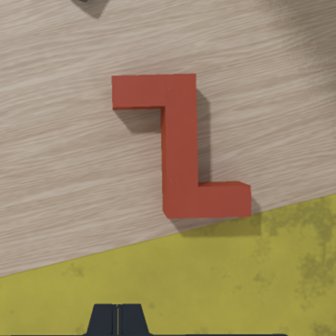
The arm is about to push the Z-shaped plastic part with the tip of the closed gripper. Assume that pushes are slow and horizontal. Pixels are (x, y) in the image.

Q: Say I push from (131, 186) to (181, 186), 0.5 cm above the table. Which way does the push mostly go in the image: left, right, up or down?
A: right

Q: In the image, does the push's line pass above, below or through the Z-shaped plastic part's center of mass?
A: Below it

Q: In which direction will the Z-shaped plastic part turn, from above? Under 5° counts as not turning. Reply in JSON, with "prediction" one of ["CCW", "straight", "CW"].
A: {"prediction": "CCW"}
